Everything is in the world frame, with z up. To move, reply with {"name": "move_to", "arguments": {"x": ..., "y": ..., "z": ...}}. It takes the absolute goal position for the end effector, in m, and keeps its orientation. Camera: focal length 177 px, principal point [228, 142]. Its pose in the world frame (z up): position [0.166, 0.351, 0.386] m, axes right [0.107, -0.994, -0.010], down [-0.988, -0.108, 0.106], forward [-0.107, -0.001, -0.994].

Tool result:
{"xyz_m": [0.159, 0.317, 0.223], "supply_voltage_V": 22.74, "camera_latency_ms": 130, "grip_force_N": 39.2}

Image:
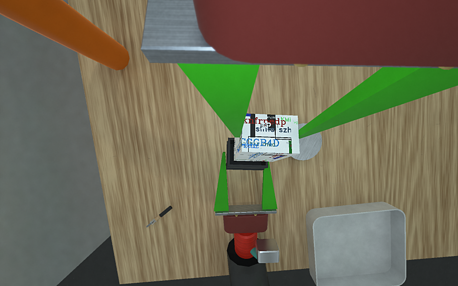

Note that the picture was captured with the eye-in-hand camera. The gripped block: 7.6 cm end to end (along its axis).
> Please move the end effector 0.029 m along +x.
{"name": "move_to", "arguments": {"x": 0.188, "y": 0.317, "z": 0.223}}
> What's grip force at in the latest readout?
39.2 N
